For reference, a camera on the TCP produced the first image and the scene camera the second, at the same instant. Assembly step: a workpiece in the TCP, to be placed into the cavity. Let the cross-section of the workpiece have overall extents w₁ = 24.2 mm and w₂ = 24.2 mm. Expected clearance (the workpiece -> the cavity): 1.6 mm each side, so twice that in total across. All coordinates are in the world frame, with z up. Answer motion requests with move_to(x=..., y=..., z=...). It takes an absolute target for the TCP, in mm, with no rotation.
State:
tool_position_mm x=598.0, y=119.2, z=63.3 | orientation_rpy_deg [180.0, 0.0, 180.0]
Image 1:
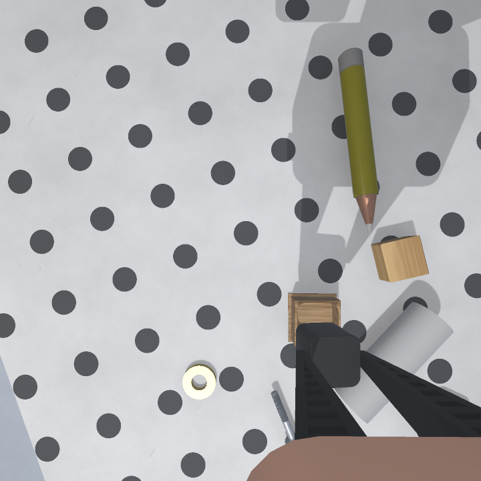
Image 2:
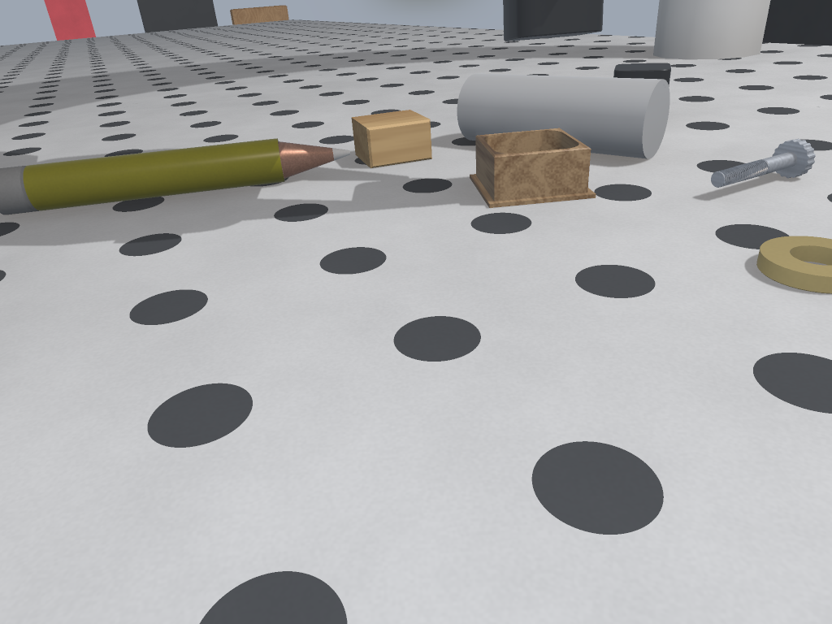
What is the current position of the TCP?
x=598.0, y=119.2, z=63.3
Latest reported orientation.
[180.0, 0.0, 180.0]
